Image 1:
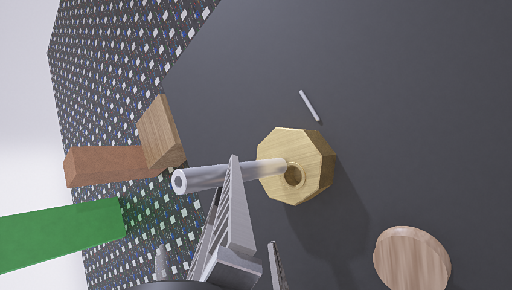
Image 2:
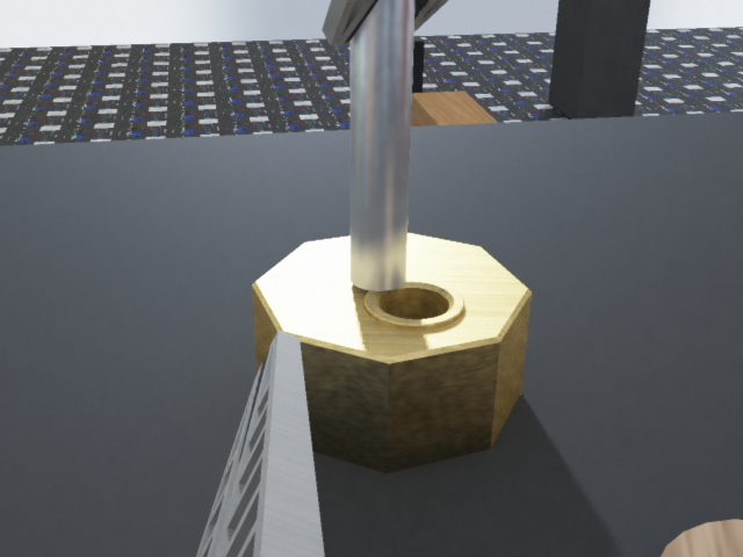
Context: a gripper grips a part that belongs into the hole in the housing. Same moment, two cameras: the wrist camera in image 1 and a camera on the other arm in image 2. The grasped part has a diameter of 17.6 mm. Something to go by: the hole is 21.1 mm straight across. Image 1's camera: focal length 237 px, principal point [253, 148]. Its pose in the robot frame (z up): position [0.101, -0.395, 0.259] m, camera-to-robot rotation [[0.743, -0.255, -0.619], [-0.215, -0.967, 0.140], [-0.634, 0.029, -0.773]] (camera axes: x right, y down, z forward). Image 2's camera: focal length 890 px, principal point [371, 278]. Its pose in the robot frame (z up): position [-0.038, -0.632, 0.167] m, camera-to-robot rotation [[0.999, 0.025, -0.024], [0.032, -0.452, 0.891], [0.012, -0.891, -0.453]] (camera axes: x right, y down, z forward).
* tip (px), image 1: [280, 165]
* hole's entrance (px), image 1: [291, 176]
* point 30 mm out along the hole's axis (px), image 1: [276, 179]
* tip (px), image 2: [377, 278]
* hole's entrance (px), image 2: [414, 299]
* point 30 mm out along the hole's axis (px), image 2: [417, 206]
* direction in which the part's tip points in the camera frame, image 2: [-0.01, 0.89, 0.45]
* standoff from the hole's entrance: 0.0002 m
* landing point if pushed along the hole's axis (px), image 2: [377, 278]
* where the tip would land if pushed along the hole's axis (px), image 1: [280, 165]

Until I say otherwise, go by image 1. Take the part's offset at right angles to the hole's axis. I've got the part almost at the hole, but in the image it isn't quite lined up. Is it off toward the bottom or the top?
top

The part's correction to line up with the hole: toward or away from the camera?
Toward

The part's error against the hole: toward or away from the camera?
Away

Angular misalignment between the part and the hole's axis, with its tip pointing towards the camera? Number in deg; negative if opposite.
0

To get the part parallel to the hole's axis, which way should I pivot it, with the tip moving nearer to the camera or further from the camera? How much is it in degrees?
0 deg

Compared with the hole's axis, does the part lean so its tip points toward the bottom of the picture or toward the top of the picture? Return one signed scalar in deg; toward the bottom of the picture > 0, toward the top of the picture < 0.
0
